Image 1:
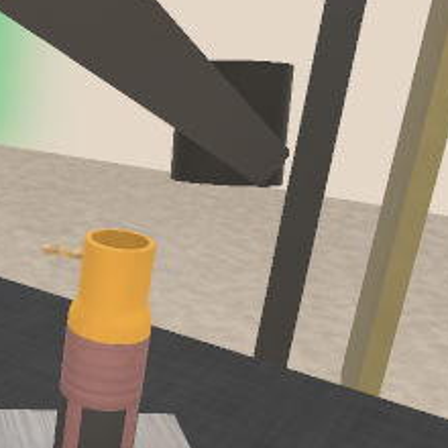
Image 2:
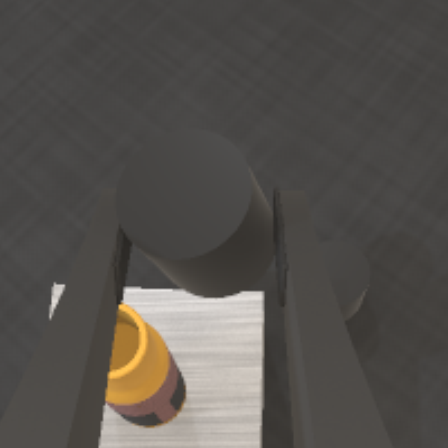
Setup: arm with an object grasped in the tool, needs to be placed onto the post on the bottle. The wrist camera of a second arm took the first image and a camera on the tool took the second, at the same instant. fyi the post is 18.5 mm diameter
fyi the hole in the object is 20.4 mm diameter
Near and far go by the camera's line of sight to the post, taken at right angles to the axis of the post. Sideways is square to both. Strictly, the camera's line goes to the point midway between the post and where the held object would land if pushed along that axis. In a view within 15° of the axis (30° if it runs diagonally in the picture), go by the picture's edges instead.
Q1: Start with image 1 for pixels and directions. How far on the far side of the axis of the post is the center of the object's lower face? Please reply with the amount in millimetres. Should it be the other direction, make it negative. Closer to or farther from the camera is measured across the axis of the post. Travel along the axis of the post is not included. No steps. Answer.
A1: -19.7
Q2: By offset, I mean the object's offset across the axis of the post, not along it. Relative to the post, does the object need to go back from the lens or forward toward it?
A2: Back from the lens, 19.7 mm.
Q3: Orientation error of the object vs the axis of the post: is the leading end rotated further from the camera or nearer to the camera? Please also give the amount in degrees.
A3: nearer, 9.7°
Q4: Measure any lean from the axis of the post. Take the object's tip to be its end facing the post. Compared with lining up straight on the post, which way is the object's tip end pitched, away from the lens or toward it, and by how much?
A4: Toward the lens, 9.7°
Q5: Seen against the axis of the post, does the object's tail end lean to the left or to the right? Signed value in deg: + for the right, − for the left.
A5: -4.3
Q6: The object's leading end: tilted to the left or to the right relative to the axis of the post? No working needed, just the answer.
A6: right
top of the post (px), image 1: [120, 239]
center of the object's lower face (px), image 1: [225, 182]
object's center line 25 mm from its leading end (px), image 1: [235, 66]
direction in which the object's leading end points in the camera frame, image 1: [-0.04, 0.98, 0.19]
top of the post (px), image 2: [106, 338]
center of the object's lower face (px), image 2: [217, 240]
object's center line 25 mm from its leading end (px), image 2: [183, 193]
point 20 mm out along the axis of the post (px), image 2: [87, 315]
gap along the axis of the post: 22.9 mm
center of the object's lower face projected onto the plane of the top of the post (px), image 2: [223, 275]
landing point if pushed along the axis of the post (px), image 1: [208, 277]
